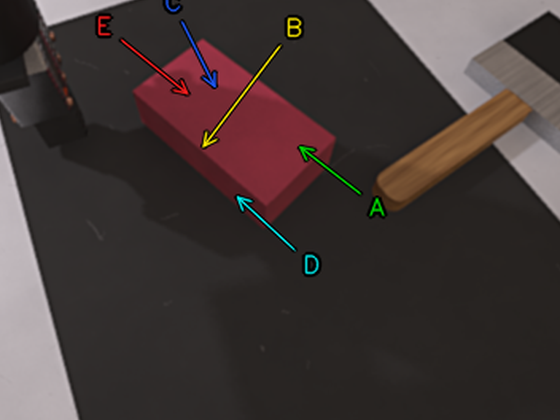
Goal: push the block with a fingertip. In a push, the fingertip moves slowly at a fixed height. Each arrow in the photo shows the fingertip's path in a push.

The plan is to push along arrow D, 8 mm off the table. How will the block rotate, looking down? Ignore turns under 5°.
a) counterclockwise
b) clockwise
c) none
b
